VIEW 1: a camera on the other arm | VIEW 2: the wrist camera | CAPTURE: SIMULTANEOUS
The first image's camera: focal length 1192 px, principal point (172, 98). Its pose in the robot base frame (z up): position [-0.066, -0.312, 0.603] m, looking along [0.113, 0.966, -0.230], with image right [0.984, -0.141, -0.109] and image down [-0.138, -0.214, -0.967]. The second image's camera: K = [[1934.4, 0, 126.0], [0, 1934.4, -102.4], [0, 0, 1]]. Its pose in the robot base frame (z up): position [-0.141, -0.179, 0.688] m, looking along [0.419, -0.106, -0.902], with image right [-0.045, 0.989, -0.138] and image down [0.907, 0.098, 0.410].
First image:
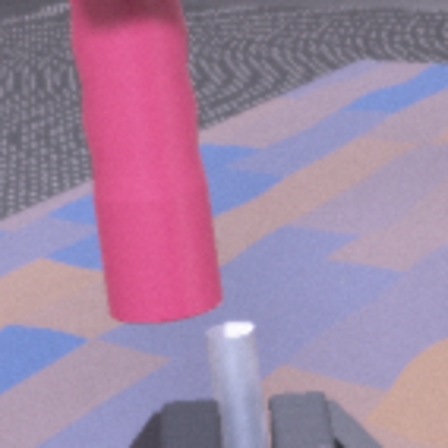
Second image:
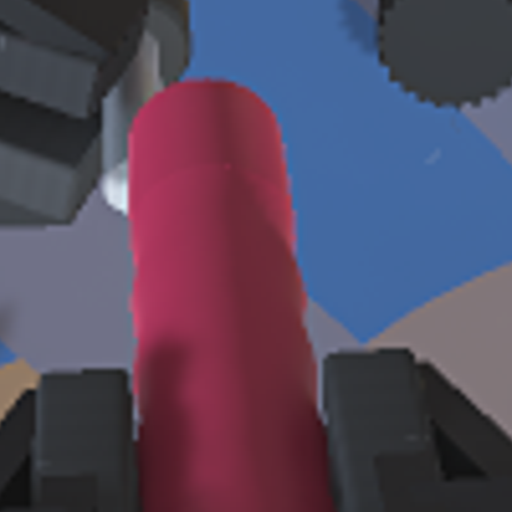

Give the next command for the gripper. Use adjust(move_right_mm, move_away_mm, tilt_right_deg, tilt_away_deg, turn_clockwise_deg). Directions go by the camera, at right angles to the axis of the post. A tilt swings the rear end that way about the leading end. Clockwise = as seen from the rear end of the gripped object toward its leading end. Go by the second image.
adjust(-6.1, 5.3, 0, 0, 0)
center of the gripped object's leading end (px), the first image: (166, 307)
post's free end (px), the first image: (229, 330)
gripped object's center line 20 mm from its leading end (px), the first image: (142, 131)
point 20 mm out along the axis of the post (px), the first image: (205, 148)
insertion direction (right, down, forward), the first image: [0.13, 0.99, 0.09]
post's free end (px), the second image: (134, 187)
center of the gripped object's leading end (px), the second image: (204, 143)
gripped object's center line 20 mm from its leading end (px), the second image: (217, 286)
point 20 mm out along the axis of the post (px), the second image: (138, 331)
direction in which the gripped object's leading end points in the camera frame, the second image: [-0.01, -0.42, 0.91]
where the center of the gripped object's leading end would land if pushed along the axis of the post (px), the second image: (203, 129)
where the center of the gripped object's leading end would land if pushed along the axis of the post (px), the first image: (169, 325)
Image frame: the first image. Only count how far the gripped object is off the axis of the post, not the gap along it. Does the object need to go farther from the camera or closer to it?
Closer to the camera, by 5 mm.
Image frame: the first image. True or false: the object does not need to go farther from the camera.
True
